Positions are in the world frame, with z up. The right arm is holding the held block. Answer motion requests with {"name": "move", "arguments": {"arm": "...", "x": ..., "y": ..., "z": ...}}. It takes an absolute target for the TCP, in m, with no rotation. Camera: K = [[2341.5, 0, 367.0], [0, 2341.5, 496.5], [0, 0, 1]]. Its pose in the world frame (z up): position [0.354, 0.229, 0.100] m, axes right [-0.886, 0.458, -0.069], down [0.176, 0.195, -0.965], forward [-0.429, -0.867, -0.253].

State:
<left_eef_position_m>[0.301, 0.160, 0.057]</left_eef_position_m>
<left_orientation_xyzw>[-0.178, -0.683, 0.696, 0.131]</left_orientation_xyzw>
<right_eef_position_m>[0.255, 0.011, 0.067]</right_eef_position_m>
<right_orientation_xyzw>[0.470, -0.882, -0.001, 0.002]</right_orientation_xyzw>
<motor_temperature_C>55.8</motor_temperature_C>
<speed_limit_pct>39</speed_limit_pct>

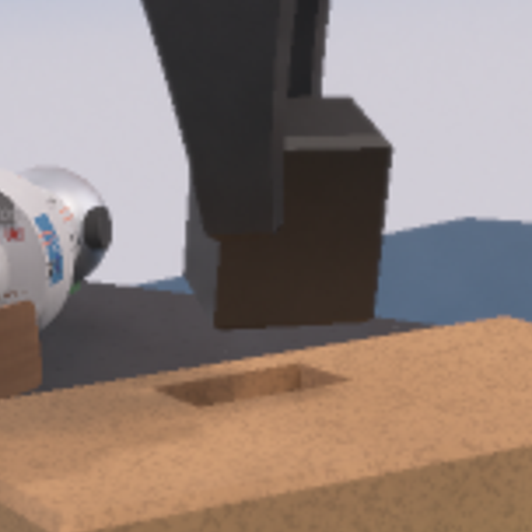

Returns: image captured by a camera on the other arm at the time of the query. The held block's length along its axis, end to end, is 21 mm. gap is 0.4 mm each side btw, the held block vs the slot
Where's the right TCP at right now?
[0.255, 0.011, 0.067]

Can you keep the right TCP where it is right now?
{"name": "move", "arguments": {"arm": "right", "x": 0.255, "y": 0.011, "z": 0.067}}
